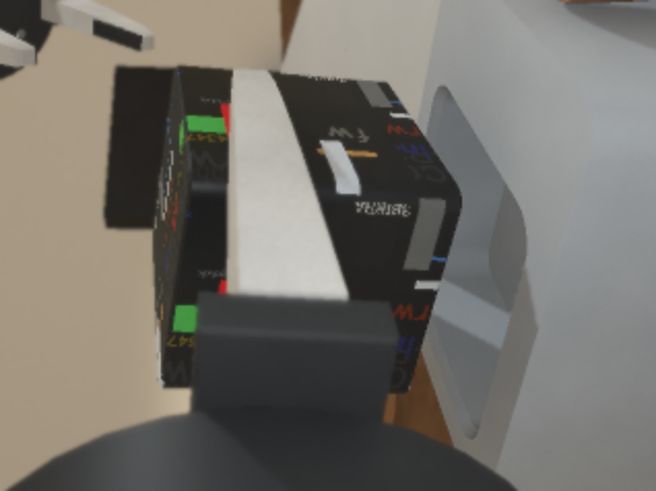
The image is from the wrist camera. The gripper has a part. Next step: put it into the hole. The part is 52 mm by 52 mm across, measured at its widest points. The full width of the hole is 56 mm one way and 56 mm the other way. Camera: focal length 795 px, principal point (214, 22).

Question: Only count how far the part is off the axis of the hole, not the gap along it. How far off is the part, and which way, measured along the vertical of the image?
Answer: 4.8 mm toward the top
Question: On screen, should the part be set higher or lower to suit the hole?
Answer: lower
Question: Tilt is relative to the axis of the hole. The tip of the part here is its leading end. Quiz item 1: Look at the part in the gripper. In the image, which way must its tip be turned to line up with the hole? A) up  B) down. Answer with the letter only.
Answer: A
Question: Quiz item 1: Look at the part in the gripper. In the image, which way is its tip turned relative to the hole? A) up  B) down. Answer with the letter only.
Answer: B
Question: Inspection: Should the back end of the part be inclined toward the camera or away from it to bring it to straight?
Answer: The back end should be inclined 6° away from the camera.
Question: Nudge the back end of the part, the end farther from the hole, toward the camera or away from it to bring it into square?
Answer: Away from it
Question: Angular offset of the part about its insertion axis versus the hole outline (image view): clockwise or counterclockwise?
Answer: counterclockwise
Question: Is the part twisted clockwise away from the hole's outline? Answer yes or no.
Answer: No
